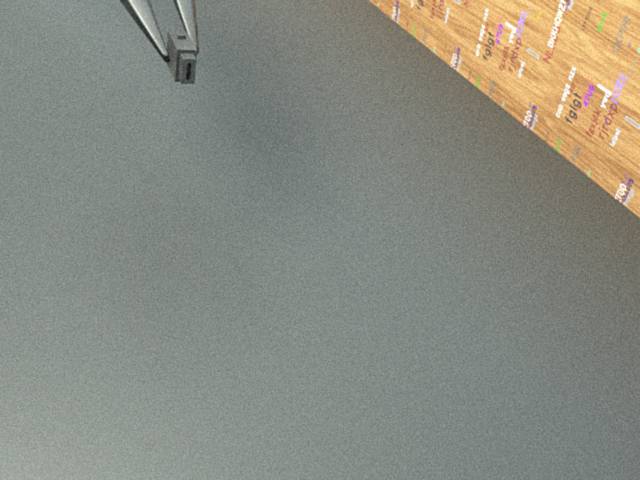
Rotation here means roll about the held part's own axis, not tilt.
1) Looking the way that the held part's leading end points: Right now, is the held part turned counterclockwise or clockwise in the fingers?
Counterclockwise
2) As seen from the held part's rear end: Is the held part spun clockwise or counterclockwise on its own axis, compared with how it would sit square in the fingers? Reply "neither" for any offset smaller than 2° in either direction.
Counterclockwise
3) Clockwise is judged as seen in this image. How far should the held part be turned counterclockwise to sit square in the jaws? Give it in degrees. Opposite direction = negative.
19.3
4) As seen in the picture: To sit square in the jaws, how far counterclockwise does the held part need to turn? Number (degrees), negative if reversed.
19.3
